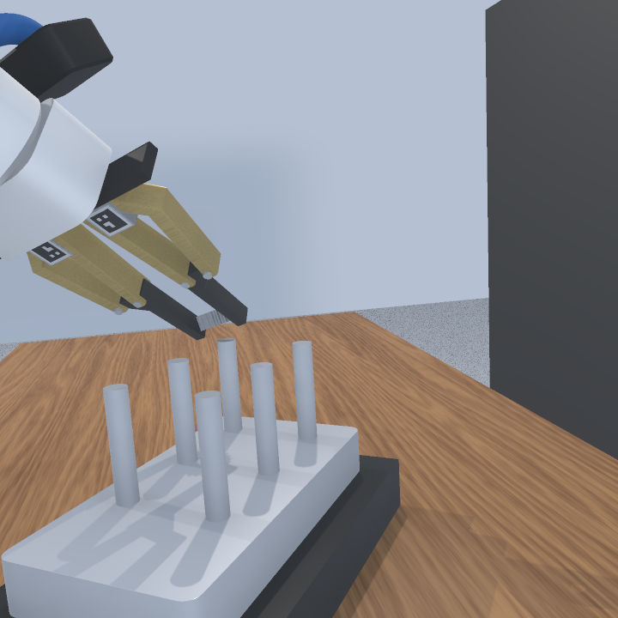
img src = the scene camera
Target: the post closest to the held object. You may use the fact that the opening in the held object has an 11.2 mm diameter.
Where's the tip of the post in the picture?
(226, 339)
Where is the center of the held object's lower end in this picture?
(221, 323)
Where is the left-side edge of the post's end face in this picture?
(216, 340)
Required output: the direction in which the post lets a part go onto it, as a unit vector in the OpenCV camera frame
[0.06, 0.98, 0.17]
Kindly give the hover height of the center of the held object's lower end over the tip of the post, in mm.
10.5
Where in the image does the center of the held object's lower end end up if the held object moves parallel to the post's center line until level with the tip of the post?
(223, 341)
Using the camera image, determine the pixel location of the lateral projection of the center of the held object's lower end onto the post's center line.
(224, 322)
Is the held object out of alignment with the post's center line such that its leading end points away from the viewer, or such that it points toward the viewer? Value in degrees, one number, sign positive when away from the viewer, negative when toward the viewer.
-10.0
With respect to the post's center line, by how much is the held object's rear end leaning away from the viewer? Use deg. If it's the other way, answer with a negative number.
10.0
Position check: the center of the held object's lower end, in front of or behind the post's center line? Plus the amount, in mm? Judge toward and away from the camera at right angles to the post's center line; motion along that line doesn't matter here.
Can't tell exactly from this view: probably between 11.0 mm in front and 2.0 mm behind. I'd look again from closer, or from another side.
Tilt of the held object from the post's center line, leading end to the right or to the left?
Right
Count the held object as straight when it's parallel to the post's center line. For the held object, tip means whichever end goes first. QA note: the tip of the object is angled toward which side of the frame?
Right
